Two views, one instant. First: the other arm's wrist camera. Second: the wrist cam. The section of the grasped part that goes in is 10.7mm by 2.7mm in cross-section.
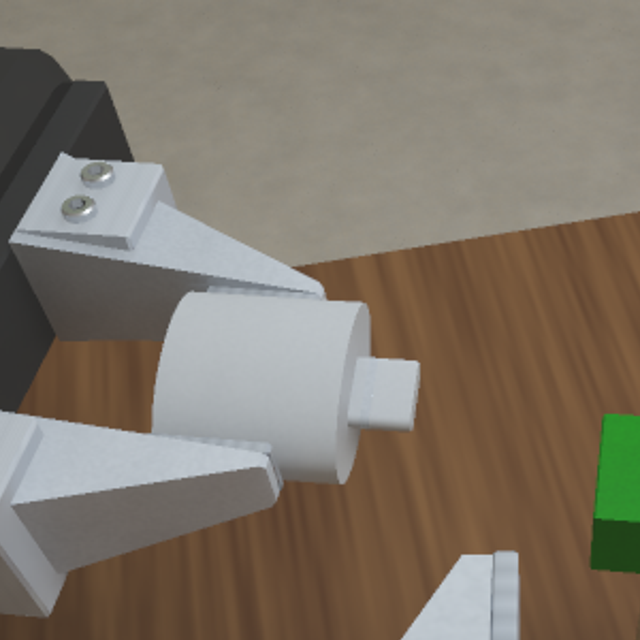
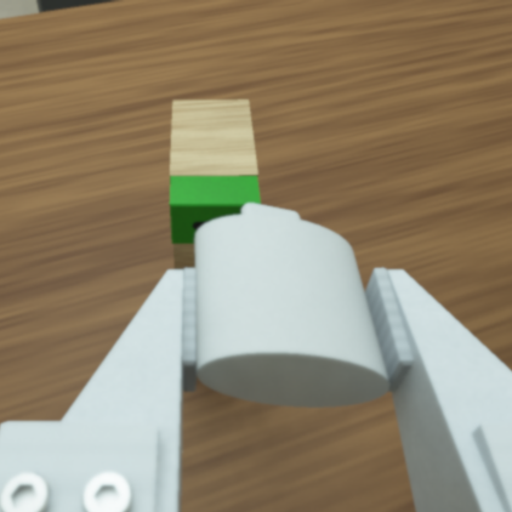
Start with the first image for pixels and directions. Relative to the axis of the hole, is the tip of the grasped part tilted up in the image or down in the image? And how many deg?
0°
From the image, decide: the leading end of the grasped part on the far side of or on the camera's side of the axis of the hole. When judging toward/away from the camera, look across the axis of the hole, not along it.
camera's side
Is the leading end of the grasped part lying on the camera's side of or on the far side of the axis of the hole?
camera's side
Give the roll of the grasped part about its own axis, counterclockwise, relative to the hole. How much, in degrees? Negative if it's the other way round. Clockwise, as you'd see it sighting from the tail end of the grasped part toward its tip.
-15
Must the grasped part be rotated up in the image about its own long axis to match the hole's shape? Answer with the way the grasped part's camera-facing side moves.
yes
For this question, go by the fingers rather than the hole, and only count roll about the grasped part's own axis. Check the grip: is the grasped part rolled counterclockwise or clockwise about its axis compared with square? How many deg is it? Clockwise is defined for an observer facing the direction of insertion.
clockwise, 15°
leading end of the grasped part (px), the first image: (415,396)
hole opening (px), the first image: (596,491)
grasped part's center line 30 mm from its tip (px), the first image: (203,381)
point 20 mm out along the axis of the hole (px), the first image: (474,481)
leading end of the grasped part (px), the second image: (270,212)
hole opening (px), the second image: (214,225)
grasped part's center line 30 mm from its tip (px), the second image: (292,359)
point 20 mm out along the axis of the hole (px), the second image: (216,288)
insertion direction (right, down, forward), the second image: [-0.01, -0.78, 0.63]
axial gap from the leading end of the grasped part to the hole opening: 25.7 mm
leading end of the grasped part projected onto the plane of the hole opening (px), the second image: (258,127)
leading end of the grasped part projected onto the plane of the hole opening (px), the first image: (600,410)
